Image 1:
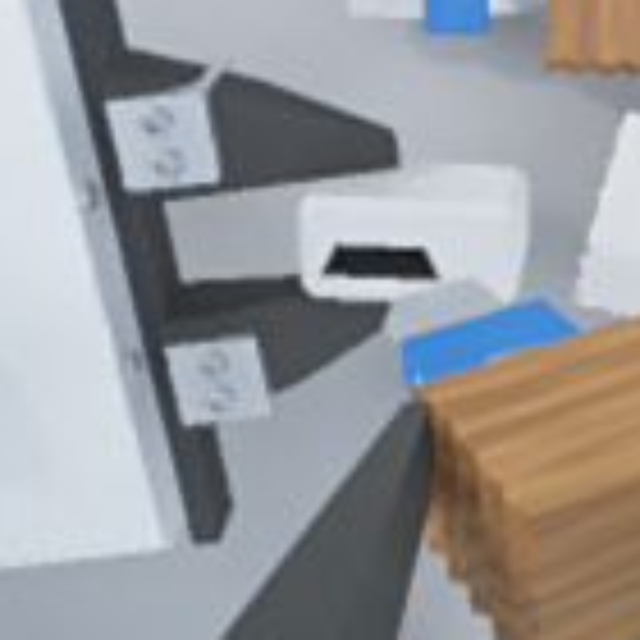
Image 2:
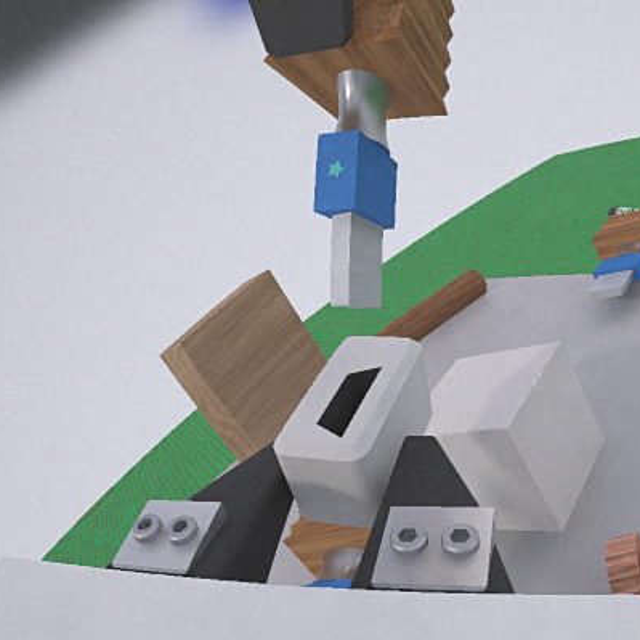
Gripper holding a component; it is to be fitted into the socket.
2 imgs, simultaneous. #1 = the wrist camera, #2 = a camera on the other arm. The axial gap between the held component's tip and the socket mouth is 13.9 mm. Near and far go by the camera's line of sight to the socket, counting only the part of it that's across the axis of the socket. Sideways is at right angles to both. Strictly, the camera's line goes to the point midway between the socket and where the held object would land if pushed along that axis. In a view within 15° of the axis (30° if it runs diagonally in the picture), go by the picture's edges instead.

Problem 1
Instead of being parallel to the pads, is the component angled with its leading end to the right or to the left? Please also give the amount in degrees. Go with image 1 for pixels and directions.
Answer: left, 31 degrees
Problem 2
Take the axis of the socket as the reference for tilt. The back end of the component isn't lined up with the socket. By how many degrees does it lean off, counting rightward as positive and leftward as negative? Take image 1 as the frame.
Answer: +28°
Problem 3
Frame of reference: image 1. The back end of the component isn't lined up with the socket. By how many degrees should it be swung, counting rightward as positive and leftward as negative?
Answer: -28°
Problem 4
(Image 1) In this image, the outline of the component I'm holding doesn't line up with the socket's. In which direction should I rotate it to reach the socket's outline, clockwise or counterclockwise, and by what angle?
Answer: Clockwise, 5°.
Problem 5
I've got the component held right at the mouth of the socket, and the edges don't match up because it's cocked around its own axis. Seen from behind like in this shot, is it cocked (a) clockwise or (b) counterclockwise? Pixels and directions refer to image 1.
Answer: b
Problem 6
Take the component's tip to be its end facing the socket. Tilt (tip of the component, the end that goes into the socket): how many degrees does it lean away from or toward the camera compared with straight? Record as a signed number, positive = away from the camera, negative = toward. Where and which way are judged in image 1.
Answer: 15°
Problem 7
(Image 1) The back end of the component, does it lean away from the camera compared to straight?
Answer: No
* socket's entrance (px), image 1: (380, 262)
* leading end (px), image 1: (434, 298)
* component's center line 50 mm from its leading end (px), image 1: (565, 433)
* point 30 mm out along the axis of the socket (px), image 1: (341, 342)
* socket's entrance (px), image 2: (347, 398)
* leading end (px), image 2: (355, 307)
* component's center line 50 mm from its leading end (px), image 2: (366, 75)
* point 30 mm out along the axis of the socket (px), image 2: (314, 262)
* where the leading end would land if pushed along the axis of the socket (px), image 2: (367, 363)
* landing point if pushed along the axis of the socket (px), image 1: (447, 263)
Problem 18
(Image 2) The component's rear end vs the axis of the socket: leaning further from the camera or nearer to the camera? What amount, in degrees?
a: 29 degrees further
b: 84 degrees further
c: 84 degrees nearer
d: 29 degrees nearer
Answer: a
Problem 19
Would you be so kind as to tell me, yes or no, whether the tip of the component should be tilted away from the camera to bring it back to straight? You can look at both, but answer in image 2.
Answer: Yes
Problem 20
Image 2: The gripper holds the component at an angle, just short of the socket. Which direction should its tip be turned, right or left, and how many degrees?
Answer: Right, 13 degrees
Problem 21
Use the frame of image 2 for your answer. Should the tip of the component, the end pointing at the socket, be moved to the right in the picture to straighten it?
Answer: Yes
